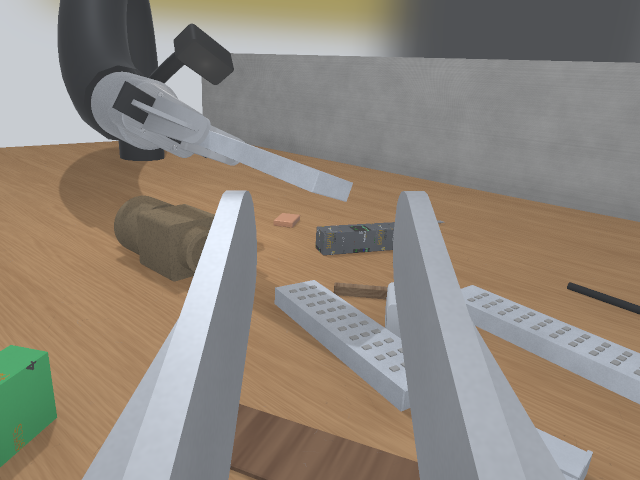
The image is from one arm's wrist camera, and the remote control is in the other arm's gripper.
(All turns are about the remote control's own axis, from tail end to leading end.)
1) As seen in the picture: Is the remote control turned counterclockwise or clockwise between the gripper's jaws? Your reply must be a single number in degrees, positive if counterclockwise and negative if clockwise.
11

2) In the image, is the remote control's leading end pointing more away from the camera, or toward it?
Toward

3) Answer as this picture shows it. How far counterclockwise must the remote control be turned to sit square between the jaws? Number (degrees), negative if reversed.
-11

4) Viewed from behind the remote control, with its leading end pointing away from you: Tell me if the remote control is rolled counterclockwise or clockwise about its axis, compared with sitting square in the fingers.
Clockwise
